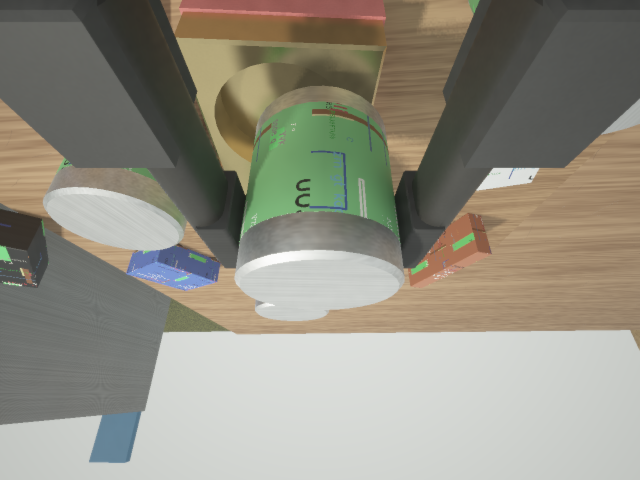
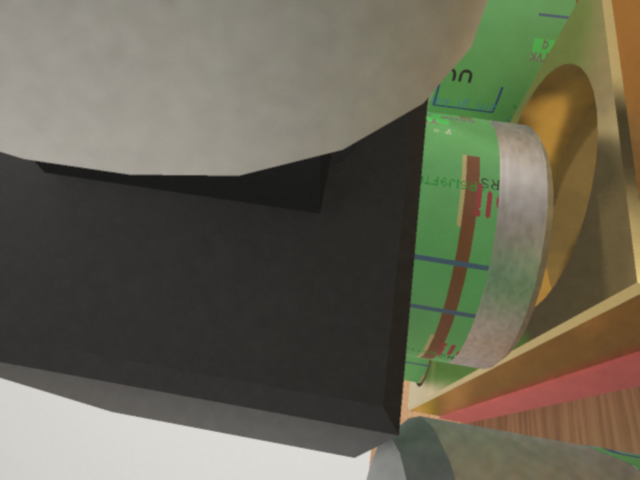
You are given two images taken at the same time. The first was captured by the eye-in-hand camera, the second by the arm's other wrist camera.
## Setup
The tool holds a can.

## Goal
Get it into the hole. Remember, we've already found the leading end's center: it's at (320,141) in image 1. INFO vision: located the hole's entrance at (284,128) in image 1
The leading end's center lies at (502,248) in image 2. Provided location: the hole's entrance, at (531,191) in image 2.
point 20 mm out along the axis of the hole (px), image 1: (281,159)
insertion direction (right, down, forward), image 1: [0.00, -0.89, 0.46]
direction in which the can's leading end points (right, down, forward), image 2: [0.98, 0.16, -0.08]
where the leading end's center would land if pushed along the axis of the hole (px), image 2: (532,252)
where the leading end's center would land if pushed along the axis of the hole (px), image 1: (320,130)
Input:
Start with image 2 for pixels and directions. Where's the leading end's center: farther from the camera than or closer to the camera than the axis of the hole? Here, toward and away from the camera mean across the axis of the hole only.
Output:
closer
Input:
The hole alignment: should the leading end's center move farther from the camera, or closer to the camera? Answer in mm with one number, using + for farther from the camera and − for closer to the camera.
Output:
8.6
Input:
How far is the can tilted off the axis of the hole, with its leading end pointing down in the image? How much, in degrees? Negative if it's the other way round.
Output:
0
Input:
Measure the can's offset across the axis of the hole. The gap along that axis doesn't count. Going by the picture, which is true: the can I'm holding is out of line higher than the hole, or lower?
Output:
lower
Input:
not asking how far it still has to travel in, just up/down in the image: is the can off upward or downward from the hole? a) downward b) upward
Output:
a
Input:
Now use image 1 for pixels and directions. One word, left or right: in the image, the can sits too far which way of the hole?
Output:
right
